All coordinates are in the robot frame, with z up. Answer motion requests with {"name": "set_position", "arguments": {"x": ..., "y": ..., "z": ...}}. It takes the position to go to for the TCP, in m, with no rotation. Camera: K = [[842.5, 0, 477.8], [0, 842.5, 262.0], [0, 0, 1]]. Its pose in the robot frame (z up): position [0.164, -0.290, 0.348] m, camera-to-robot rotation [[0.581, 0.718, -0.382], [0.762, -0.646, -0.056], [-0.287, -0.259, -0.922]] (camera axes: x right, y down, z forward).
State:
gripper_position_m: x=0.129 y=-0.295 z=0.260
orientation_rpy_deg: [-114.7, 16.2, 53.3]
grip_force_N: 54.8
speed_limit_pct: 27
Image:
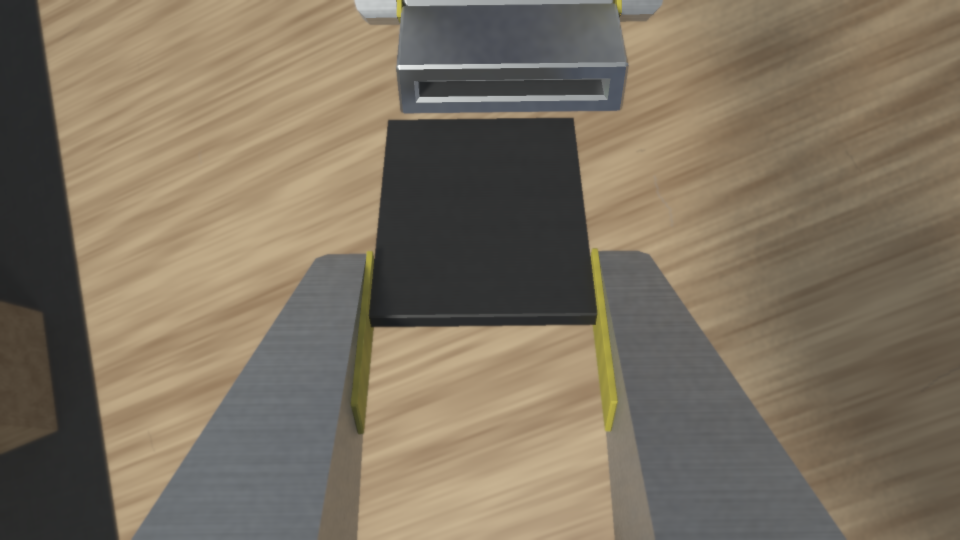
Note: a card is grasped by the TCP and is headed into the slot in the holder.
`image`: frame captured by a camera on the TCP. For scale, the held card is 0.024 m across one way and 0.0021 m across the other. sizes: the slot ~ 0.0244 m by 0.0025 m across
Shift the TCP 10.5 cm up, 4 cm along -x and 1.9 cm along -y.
{"name": "set_position", "arguments": {"x": 0.089, "y": -0.314, "z": 0.365}}

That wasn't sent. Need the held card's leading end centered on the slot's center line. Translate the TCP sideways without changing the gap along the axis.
{"name": "set_position", "arguments": {"x": 0.131, "y": -0.291, "z": 0.261}}
